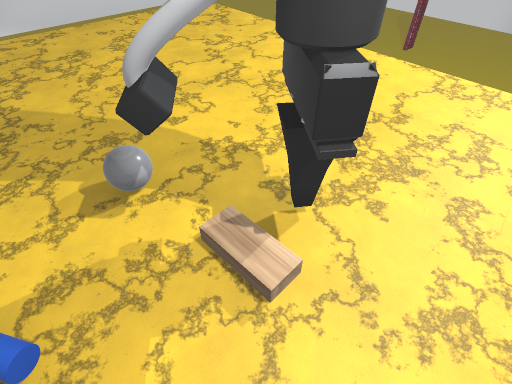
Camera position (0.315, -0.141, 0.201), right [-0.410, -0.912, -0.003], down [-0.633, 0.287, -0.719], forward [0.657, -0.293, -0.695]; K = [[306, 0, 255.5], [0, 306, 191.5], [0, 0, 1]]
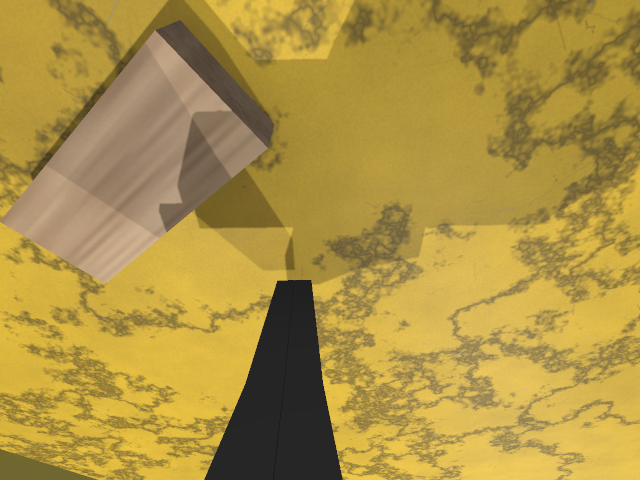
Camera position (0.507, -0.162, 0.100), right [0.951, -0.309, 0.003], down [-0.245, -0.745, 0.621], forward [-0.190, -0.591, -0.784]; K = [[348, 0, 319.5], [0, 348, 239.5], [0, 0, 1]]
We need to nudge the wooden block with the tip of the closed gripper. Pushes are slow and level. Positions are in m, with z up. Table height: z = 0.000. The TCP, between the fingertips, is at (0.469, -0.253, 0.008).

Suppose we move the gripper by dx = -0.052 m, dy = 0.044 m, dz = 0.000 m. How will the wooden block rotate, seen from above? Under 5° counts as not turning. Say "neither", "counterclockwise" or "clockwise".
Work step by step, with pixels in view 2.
The push goes from (295, 292) to (103, 238).
In view 2, it goes mostly left.
The center of mass is at (136, 173).
The push's line passes below the center of mass.
Pushing left, below the center of mass, turns it clockwise.
Answer: clockwise

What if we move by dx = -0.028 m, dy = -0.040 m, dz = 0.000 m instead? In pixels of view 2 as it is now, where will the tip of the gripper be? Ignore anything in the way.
(268, 361)

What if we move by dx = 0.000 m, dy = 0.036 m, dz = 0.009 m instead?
(252, 236)
